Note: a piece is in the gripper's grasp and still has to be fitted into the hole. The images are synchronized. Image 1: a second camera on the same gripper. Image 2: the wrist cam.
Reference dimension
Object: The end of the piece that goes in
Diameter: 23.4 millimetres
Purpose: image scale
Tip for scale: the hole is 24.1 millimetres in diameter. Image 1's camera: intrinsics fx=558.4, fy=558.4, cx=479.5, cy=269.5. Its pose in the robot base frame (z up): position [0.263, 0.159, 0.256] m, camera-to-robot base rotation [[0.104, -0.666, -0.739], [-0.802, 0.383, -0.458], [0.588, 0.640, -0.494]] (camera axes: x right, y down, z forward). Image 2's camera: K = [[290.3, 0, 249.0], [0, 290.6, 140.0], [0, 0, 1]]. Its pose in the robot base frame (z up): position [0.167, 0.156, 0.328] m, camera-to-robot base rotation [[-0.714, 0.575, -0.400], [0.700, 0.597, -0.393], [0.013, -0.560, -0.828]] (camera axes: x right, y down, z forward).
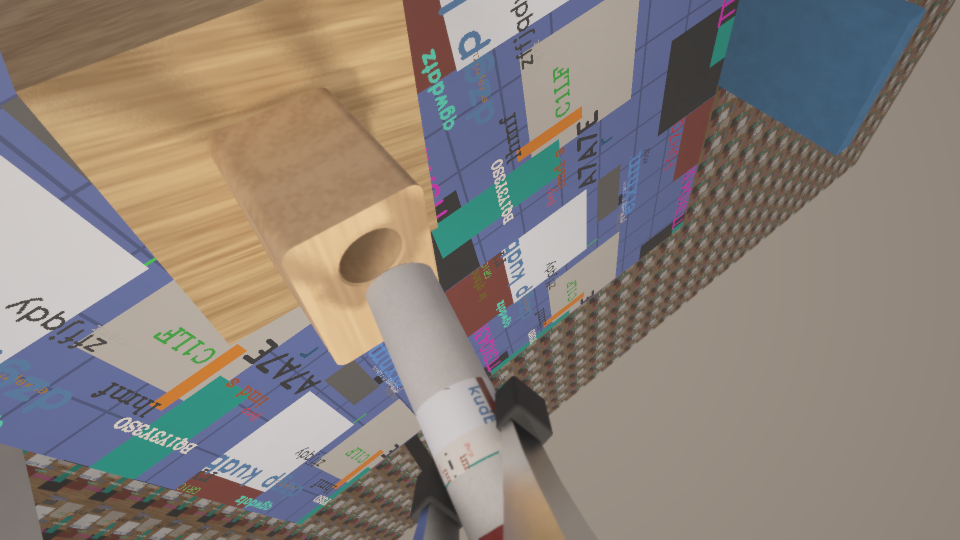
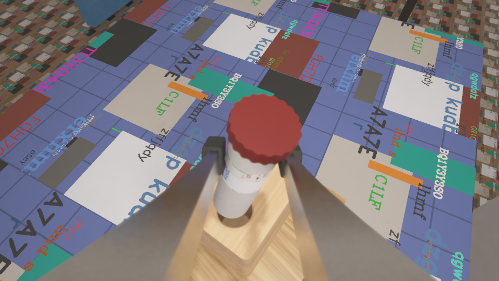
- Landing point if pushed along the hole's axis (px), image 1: (376, 254)
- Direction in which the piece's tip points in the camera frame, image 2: [-0.21, 0.51, 0.83]
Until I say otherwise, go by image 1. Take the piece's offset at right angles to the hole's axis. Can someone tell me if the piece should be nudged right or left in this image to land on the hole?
It should be nudged left.
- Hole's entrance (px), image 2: (234, 209)
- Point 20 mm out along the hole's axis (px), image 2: (233, 197)
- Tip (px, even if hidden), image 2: (231, 200)
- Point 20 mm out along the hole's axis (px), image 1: (403, 297)
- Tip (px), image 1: (399, 283)
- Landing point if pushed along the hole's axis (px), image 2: (232, 209)
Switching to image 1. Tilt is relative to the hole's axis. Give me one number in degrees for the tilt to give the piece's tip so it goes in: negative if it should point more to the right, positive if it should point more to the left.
+11°
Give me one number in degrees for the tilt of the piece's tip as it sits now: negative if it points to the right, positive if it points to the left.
-11°
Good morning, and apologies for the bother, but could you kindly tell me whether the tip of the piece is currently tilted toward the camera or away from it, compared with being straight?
Toward
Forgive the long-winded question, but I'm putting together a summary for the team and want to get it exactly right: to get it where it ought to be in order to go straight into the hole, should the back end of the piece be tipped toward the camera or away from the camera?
Toward
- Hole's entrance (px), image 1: (372, 258)
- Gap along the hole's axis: 15 mm
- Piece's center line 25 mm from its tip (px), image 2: (238, 185)
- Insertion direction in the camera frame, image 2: [-0.01, 0.56, 0.83]
